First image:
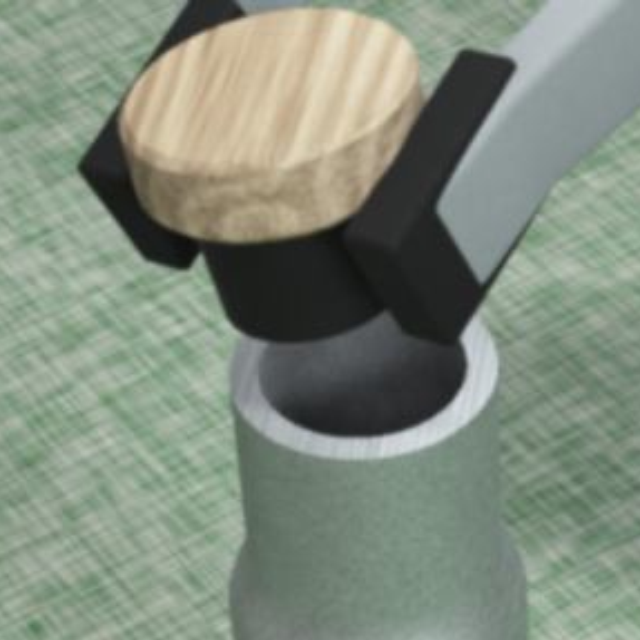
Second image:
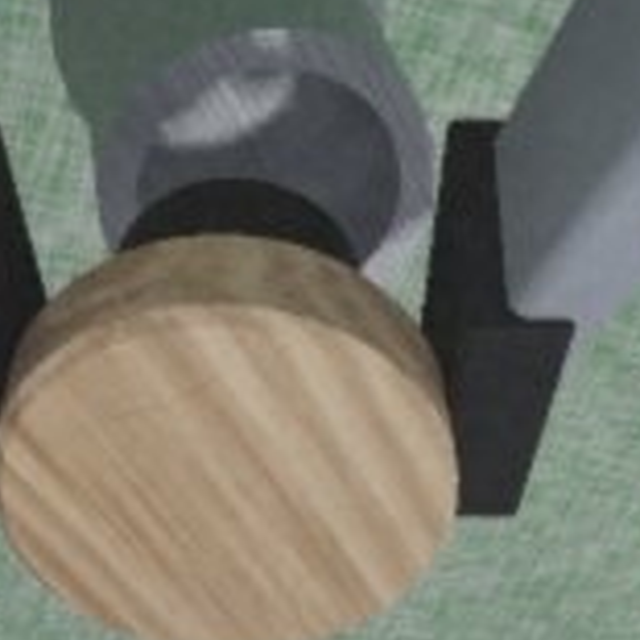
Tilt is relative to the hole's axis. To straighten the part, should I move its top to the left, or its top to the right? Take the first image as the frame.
Top to the right

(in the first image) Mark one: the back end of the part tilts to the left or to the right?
left

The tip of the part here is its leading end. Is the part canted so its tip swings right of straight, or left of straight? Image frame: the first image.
Right

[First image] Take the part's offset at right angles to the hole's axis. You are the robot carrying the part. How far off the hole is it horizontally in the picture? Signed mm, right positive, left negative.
-4.7 mm

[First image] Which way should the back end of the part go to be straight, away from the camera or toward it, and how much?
Toward the camera, 6 degrees.

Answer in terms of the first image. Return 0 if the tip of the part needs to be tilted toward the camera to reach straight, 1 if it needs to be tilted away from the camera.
1

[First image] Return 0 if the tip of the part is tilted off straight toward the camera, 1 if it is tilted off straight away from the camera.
0

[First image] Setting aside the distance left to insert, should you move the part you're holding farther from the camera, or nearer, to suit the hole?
Nearer

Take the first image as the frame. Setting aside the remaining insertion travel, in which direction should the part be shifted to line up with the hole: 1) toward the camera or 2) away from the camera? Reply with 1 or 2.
1

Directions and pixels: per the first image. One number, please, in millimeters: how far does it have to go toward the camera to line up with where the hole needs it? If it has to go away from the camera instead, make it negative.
+1.3 mm
